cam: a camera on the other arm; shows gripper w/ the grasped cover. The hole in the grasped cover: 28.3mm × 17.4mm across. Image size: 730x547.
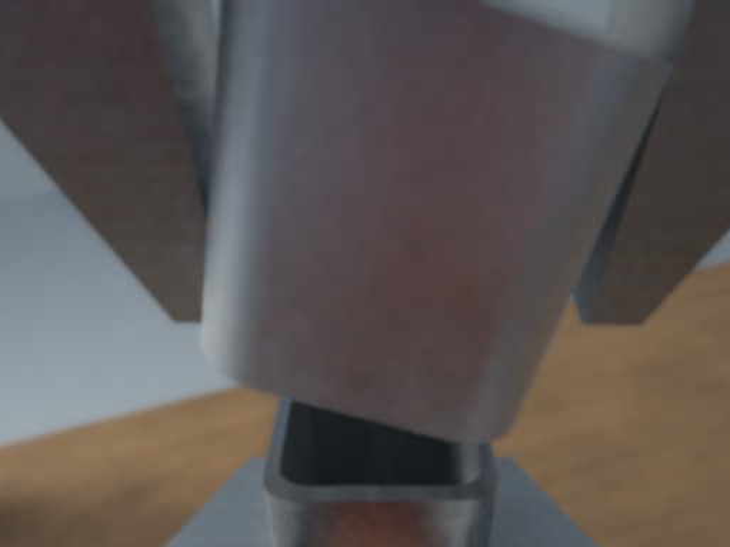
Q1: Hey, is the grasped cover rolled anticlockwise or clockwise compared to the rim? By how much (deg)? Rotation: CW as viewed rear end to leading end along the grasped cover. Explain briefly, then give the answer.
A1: Across its leading end, its midline runs from [248, 274] to [505, 346]
Matched to the rim, that would run from [245, 279] to [504, 340]
So it's rolled about 6° clockwise
Answer: clockwise, 6 degrees
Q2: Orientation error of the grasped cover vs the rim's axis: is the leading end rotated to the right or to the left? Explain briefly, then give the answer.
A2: Leading end at [380, 311]
10 mm back along its center line: [411, 183]
If it were straight, that would be at [379, 178]
The difference has a component of 32.5 px to the right
At about 13.94 px/mm, that's 32.5 / 13.94 = 2.3 mm
Its rear end leans asin(2.3 / 10) = 13° that way, so its leading end points to the left
Answer: left
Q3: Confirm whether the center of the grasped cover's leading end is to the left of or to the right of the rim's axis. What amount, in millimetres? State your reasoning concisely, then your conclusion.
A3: Leading end at [380, 311], rim at [380, 393]
Gap along the axis ≈ 6.0 mm
Pushed straight on, it lands at [380, 376]
Its miss has a component of 0.0 px to the left
Scale that way ≈ 11.58 px/mm
Offset = 0.0 / 11.58 = 0.0 mm
Answer: 0.0 mm
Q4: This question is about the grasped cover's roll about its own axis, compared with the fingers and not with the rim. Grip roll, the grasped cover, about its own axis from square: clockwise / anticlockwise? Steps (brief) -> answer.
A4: Across its leading end, its midline runs from [248, 274] to [505, 346]
Square in the fingers, that would run from [245, 279] to [504, 340]
So it's rolled about 6° clockwise
Answer: clockwise
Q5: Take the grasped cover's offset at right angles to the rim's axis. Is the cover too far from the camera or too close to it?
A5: Too far from the camera, by 2.8 mm.
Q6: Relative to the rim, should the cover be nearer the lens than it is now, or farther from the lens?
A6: Nearer
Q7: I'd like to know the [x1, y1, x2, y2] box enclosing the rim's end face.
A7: [257, 319, 503, 501]
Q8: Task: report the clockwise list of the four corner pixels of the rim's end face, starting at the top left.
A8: [295, 319], [463, 320], [503, 500], [257, 501]
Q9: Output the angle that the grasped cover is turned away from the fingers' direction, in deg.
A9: 18 degrees
